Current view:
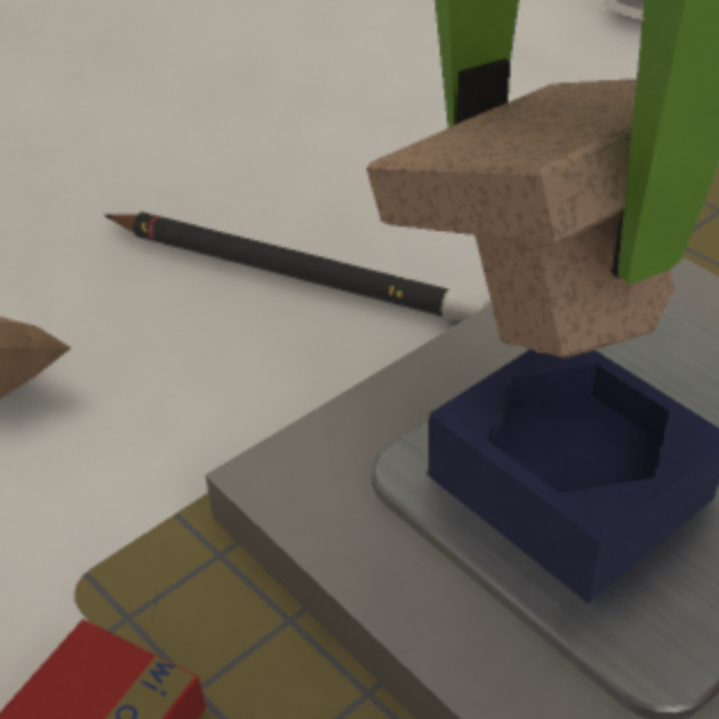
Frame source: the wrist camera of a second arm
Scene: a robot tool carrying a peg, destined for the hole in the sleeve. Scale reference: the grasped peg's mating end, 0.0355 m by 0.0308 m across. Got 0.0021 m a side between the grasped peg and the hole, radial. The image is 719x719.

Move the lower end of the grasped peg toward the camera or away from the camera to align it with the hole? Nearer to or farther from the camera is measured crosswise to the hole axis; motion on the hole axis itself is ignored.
Toward
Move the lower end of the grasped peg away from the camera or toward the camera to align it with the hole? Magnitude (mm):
Toward, 4.4 mm
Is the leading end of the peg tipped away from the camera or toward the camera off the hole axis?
Toward
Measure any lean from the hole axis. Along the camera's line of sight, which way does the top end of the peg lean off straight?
Away from the camera
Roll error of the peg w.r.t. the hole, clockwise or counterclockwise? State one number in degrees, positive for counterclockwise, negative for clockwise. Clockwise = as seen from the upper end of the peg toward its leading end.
-3
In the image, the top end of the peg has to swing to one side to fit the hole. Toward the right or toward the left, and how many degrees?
Toward the right, 19°
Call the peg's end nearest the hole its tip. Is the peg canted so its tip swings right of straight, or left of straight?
Right
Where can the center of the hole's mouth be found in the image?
(579,424)
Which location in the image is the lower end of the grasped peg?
(588,321)
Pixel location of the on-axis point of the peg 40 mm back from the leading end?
(547,121)
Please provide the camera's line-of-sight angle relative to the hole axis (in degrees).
46°
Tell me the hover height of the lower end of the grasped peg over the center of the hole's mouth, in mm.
24.4 mm
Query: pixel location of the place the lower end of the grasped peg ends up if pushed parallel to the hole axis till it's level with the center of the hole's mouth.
(574,409)
